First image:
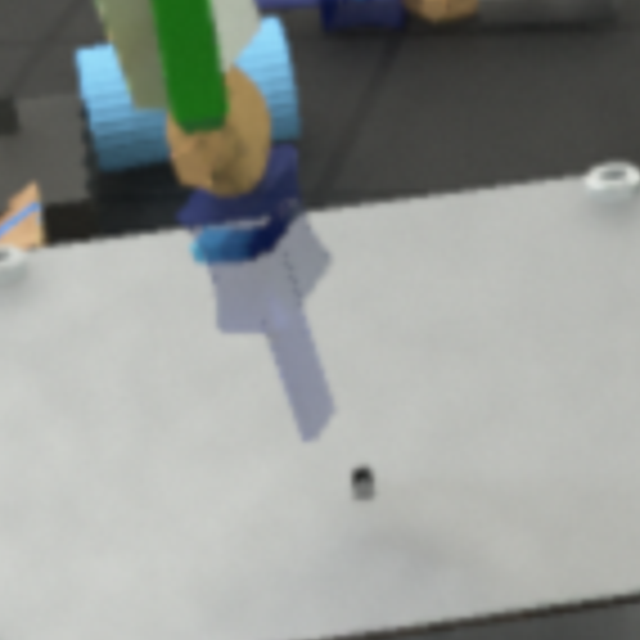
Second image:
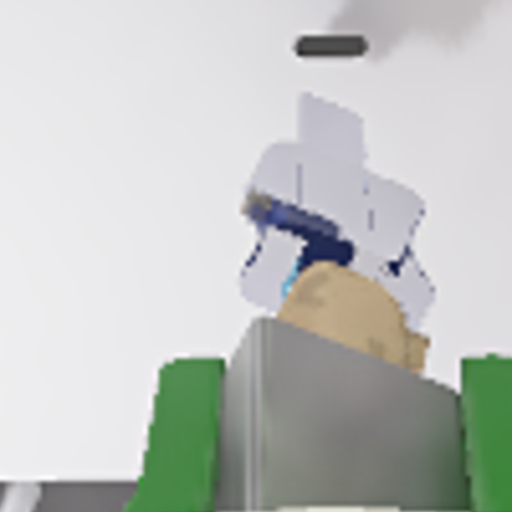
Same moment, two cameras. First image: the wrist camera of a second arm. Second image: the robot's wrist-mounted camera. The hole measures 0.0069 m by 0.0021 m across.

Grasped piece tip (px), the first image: (319, 424)
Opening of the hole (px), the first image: (362, 483)
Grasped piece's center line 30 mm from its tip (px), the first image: (233, 168)
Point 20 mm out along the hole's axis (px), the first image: (337, 313)
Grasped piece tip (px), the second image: (329, 110)
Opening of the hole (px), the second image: (330, 46)
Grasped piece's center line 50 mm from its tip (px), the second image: (345, 471)
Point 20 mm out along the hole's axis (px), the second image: (328, 123)
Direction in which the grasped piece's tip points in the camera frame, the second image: [-0.03, -0.37, 0.93]
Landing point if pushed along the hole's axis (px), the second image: (330, 81)
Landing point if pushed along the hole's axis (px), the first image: (329, 488)
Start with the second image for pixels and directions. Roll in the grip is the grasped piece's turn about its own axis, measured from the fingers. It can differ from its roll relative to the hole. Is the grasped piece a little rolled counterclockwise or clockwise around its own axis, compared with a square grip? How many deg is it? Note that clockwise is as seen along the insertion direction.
Clockwise, 26 degrees
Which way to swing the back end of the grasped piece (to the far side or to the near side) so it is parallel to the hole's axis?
Near side
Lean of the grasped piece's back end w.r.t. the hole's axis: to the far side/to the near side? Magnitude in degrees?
Far side, 8 degrees
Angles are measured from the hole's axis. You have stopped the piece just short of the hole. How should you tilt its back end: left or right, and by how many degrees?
Left, 2°
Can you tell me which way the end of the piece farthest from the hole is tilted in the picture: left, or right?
Right
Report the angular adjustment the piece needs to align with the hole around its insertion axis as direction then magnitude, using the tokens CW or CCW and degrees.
CCW 26
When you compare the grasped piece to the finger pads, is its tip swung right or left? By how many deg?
Left, 1 degree
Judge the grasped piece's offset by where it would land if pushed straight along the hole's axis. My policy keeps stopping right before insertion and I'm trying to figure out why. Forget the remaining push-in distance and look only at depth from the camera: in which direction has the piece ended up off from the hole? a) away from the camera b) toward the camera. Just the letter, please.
a
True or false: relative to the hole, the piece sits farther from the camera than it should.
True
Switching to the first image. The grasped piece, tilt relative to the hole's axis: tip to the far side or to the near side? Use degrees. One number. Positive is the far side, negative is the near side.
1
